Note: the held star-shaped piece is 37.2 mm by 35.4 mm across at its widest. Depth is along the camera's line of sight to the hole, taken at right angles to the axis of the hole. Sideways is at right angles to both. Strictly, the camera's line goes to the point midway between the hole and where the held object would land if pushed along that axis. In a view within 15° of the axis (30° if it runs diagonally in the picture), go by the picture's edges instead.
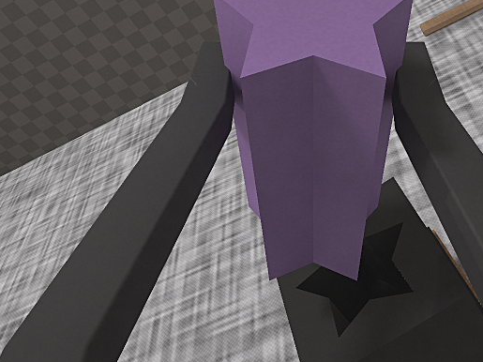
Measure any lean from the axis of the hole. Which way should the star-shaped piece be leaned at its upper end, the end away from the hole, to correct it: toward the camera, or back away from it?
Back away from it
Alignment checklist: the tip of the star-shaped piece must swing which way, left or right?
right
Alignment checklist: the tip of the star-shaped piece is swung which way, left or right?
left
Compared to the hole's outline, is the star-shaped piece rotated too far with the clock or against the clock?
with
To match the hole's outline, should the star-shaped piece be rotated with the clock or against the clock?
against
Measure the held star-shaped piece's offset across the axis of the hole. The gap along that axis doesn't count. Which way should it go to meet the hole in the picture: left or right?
Right
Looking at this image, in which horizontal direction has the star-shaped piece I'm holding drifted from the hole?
To the left.
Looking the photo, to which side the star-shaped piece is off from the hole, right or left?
Left
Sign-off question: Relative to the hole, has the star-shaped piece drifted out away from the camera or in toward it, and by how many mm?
Out away from the camera, 2 mm
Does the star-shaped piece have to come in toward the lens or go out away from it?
in
